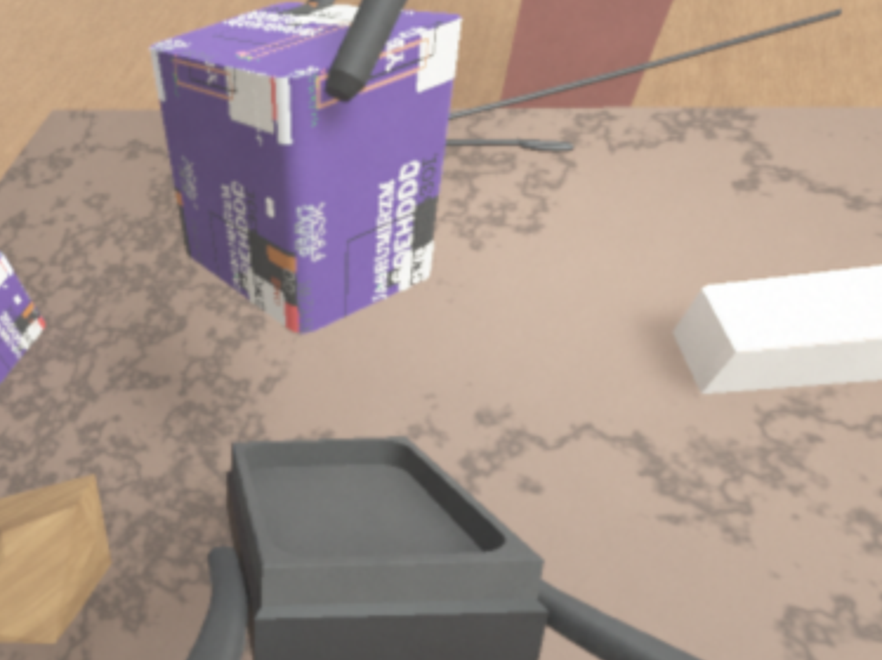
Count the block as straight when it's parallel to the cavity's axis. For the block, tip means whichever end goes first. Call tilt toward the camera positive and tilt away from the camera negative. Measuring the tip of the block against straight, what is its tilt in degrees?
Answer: -25°

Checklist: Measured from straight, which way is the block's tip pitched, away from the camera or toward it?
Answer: The tip is pitched 25° away from the camera.

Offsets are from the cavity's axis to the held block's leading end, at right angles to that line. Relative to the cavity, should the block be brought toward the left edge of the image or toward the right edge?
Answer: It should be brought toward the right edge.

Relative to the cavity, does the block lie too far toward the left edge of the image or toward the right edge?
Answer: It lies too far toward the left edge.

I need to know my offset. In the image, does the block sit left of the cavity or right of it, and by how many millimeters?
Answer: Left of it, 15.5 mm

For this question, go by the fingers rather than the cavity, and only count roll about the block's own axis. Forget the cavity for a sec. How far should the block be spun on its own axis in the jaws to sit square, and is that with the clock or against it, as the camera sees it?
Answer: 19 degrees with the clock

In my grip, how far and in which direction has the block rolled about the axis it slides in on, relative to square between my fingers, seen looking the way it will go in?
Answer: 19° counterclockwise

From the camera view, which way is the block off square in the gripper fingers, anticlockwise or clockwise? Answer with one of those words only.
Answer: anticlockwise

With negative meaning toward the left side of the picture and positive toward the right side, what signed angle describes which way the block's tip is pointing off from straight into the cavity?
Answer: +2°

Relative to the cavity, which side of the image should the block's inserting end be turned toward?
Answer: Left

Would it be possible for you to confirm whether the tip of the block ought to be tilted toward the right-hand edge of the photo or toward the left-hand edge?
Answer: It ought to be tilted toward the left-hand edge.

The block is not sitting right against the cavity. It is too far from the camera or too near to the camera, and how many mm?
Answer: Too far from the camera, by 27.5 mm.

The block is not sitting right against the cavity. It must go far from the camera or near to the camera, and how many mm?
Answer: Near to the camera, by 27.5 mm.

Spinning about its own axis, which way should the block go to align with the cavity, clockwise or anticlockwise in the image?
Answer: It should go clockwise.

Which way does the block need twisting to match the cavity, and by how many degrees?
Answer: Clockwise, 25°

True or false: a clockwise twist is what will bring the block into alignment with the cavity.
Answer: True
